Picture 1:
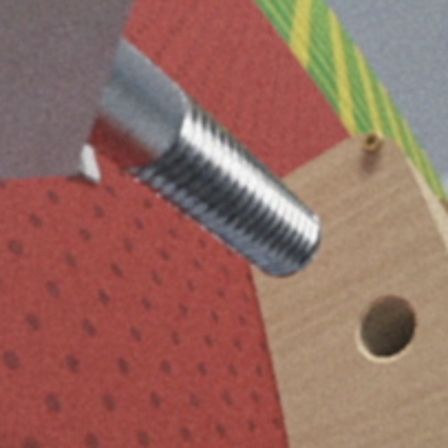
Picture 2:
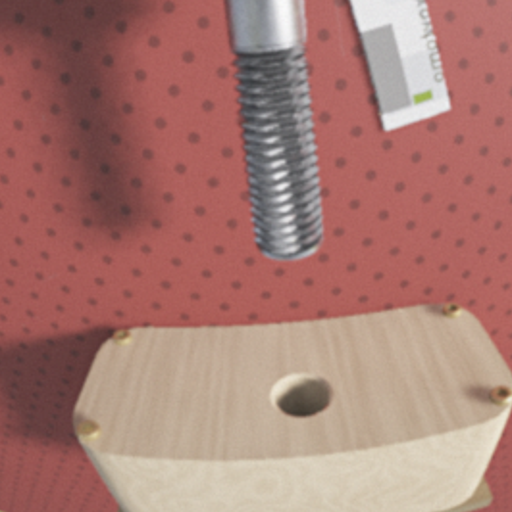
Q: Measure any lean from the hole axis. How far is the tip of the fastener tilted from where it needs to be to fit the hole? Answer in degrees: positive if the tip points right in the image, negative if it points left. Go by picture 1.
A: -2°
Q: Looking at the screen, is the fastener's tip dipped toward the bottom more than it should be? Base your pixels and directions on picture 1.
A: No
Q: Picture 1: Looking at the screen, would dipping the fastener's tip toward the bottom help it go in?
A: Yes
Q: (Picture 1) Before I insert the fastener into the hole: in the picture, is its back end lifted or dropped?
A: Dropped
